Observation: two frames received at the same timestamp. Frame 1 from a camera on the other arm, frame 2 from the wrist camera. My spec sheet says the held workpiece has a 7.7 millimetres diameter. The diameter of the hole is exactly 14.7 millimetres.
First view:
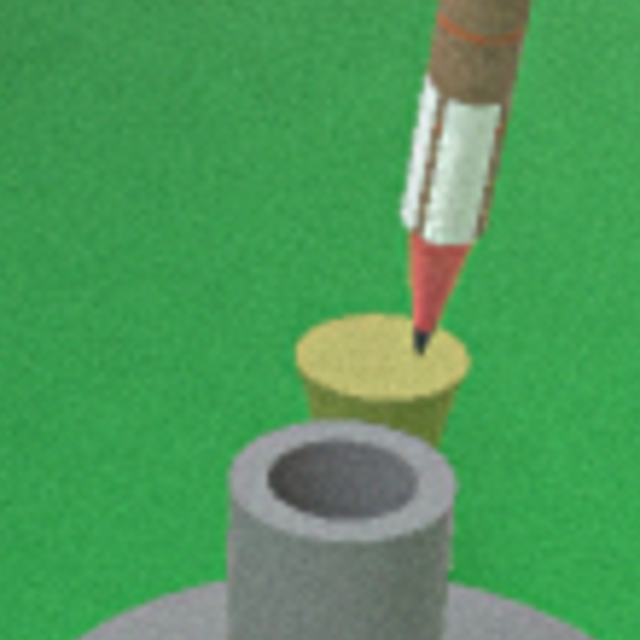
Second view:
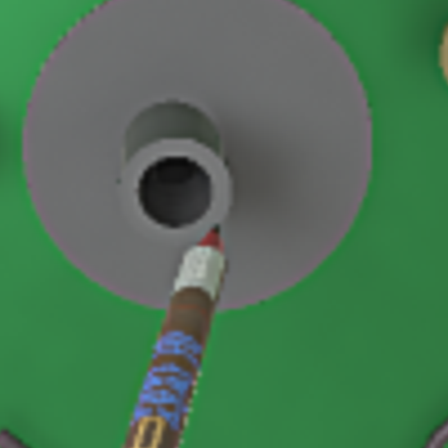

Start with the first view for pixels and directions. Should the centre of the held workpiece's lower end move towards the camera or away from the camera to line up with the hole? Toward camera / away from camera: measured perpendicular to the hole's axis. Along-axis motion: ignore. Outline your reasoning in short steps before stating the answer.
The first view: leading end at (418, 355), hole at (342, 479)
The second view: leading end at (216, 226), hole at (175, 192)
Let g be the gap along the axis, d the offset away from the first view's camera, and s the offset to the right in the first view
s ≈ 6.6 mm
In the first view it looks 12.2 mm out along the axis: 0.85 g + 0.53 d - 0.01 s = 12.2
In the second view it looks 7.1 mm across the axis (right is positive): 0.95 d + 0.31 s = 7.1
Solving: g = 11.1 mm, d = 5.3 mm
Final answer: towards
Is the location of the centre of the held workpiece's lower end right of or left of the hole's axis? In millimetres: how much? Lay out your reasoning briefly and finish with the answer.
Leading end at (418, 355), hole at (342, 479)
Gap along the axis ≈ 11.1 mm
Pushed straight in, it lands at (412, 454)
Its miss has a component of 67.6 px right
Scale that way ≈ 10.3 px/mm
Offset = 67.6 / 10.3 = 6.6 mm
Final answer: right, 6.6 mm
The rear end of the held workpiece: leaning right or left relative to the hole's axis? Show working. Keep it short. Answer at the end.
Leading end at (418, 355)
30 mm back along its center line: (465, 106)
If it were straight, that would be at (438, 68)
The difference has a component of 28.2 px right
At about 11.31 px/mm, that's 28.2 / 11.31 = 2.5 mm
Its rear end leans asin(2.5 / 30) = 5° that way, so its leading end points left
Final answer: right
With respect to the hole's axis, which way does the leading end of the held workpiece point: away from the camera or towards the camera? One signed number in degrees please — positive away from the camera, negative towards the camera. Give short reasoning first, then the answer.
If it were straight, the held workpiece would be seen about 61° from end-on
It's seen about 49° from end-on
Its rear end leans 61 - 49 = 12° towards the camera, so its leading end points away from the camera
Final answer: 12
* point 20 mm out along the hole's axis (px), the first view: (352, 296)
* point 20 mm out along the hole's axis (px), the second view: (177, 218)
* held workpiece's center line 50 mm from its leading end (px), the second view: (178, 355)
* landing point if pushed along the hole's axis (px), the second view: (213, 211)
